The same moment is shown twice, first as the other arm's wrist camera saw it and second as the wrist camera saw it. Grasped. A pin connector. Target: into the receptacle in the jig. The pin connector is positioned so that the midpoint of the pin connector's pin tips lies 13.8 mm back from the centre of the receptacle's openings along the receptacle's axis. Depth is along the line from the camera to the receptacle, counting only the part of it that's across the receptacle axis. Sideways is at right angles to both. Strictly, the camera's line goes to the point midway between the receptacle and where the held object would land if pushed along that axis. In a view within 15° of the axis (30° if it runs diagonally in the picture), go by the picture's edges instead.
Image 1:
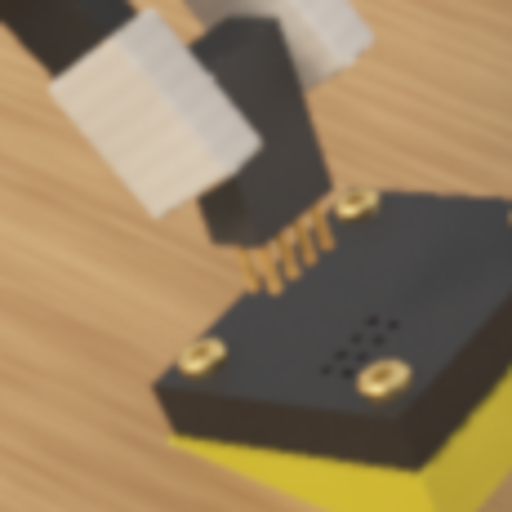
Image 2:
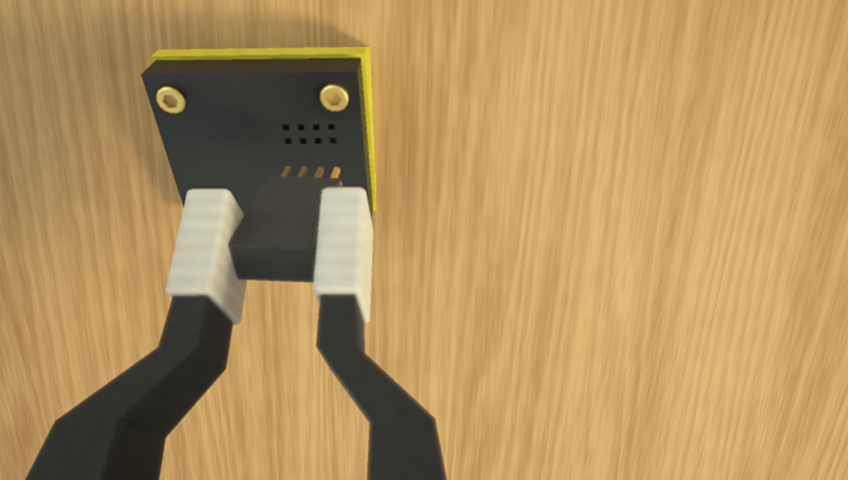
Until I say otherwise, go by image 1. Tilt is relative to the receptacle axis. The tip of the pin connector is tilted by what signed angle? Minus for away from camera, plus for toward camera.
+3°
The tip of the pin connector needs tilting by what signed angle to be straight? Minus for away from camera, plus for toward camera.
-3°
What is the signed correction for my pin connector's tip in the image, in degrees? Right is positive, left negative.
3°
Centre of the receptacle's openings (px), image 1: [360, 346]
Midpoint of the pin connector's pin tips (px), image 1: [292, 268]
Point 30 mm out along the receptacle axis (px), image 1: [277, 143]
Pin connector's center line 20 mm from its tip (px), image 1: [241, 122]
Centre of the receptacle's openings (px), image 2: [309, 134]
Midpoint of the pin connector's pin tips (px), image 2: [314, 175]
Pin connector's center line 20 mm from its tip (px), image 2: [289, 230]
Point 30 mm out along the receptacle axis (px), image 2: [283, 206]
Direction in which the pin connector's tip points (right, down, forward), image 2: [0.08, -0.60, 0.80]
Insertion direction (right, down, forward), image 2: [0.00, -0.60, 0.80]
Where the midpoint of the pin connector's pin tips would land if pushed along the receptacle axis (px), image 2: [323, 145]
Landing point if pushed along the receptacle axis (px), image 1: [329, 358]
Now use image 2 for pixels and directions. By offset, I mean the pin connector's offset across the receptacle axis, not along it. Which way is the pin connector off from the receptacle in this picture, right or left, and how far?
Right, 3.8 mm
